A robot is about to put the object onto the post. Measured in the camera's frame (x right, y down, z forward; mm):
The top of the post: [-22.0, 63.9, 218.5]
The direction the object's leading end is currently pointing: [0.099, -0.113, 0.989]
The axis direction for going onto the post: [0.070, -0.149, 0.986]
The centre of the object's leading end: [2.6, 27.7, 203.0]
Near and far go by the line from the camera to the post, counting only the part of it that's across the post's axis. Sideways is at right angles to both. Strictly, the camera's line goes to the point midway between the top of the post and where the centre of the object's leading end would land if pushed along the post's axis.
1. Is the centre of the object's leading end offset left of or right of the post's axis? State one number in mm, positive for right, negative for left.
12.8
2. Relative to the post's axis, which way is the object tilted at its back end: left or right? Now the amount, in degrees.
Left, 2°
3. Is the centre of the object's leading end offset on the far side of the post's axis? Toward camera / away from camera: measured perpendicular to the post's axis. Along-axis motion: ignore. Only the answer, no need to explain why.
No
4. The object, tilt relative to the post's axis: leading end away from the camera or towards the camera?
Away
